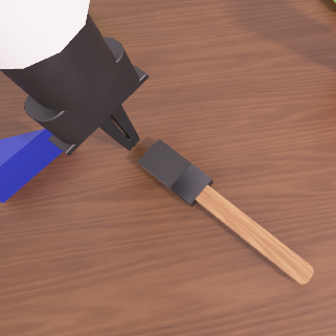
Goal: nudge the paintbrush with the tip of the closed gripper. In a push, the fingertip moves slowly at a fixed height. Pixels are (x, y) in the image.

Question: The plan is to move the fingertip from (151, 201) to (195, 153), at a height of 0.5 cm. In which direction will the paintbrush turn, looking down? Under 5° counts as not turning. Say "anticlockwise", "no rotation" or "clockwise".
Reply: clockwise
